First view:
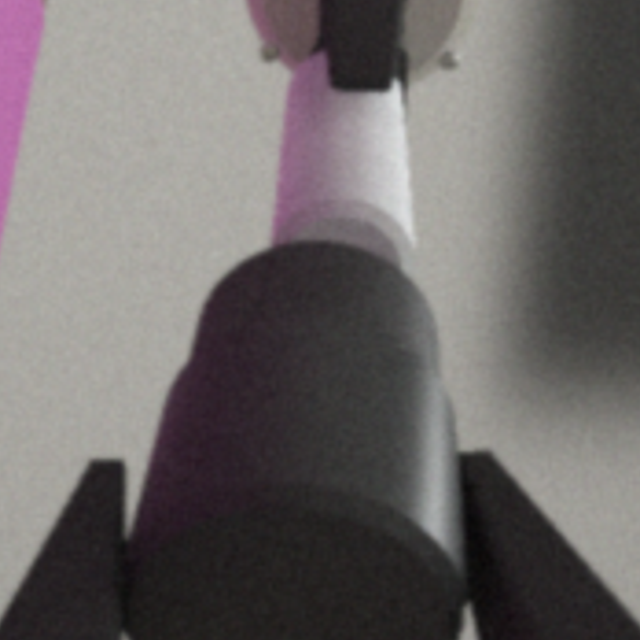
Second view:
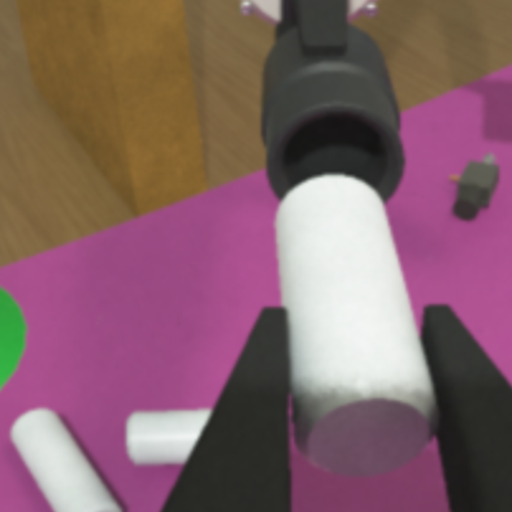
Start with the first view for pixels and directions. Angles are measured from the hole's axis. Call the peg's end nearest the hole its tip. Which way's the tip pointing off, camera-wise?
Away from the camera.

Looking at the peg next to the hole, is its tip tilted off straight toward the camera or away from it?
Its tip is tilted off away from the camera.

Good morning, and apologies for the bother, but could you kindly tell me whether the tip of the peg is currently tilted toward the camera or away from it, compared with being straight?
Away

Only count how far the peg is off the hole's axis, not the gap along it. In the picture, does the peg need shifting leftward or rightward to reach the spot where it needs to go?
It needs shifting leftward.

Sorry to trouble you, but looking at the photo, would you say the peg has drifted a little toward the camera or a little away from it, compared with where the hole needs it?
away

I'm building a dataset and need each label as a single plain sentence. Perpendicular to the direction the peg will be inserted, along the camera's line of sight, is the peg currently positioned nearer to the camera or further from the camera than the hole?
It is positioned further from the camera.

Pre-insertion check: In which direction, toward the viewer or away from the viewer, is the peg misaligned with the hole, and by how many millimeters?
Away from the viewer, 2.8 mm
